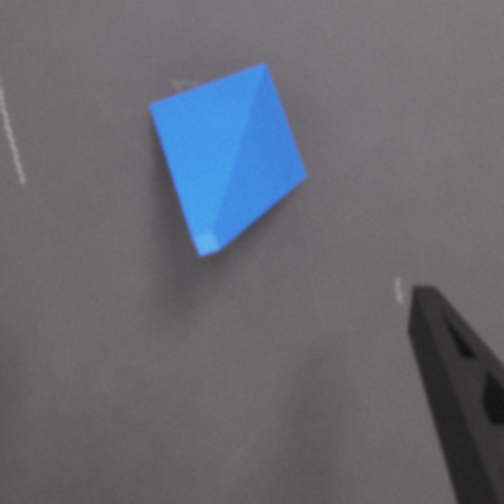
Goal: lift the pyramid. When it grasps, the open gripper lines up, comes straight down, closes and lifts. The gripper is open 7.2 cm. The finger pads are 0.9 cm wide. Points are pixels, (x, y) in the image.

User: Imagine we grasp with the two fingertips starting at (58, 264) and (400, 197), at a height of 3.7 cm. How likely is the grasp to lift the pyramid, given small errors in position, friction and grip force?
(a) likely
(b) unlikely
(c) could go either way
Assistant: c
